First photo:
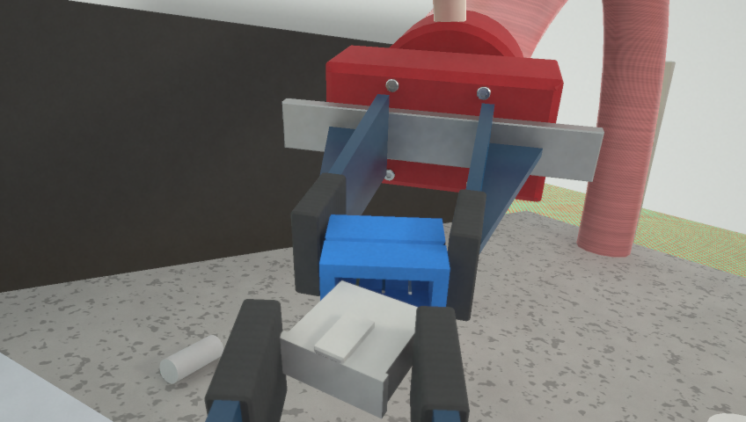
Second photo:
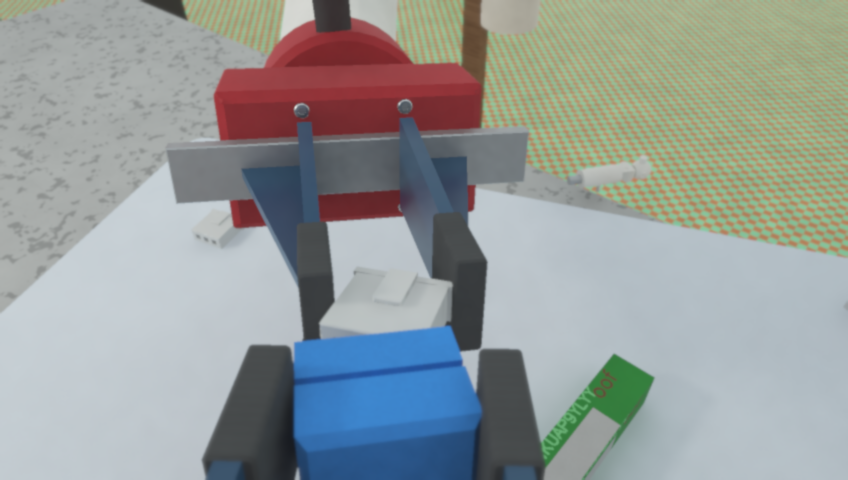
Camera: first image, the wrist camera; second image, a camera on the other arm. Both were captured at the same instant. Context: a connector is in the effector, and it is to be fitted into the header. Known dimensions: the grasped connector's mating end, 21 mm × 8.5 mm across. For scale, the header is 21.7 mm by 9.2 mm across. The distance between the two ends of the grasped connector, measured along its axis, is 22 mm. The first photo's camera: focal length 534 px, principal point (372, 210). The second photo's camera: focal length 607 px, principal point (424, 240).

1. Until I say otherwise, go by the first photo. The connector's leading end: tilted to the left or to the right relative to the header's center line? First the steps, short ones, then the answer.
Leading end at (384, 310)
20 mm back along its center line: (333, 370)
If it were straight, that would be at (382, 381)
The difference has a component of 49.1 px to the left
At about 5.45 px/mm, that's 49.1 / 5.45 = 9.0 mm
Its back end leans asin(9.0 / 20) = 27° that way, so its leading end points to the right
Answer: right
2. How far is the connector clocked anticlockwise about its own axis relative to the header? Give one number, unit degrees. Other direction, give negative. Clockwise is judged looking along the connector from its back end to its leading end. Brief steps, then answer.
Across its leading end, its midline runs from (342, 295) to (429, 327)
Matched to the header, that would run from (342, 295) to (429, 327)
So it's rolled about 0°
Answer: 0
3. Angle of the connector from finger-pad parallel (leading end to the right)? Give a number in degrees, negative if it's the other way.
+27
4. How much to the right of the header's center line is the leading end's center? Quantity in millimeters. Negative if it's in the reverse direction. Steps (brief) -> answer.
Leading end at (384, 310), header at (383, 296)
Gap along the axis ≈ 5.1 mm
Pushed straight in, it lands at (384, 296)
Its miss has a component of 1.4 px to the right
Scale that way ≈ 4.49 px/mm
Offset = 1.4 / 4.49 = 0.3 mm
Answer: +0.3
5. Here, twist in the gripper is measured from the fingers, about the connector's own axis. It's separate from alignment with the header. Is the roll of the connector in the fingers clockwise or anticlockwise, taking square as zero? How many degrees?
0°
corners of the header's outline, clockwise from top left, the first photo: (334, 277), (433, 281), (430, 314), (335, 310)
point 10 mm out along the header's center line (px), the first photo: (382, 325)
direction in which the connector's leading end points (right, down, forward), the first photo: [0.48, -0.41, 0.78]
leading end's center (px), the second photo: (370, 350)
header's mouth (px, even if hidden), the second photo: (374, 367)
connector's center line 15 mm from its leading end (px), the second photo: (394, 308)
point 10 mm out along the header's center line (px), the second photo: (369, 335)
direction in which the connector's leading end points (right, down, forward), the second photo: [-0.28, 0.46, -0.85]
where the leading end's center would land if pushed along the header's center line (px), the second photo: (373, 367)
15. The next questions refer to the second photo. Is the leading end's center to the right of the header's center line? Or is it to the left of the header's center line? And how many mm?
left, 0.3 mm
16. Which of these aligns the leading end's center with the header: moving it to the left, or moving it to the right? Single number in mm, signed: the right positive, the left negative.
+0.3
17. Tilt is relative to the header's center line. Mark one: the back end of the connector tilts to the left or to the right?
right
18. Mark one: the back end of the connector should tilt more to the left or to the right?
left
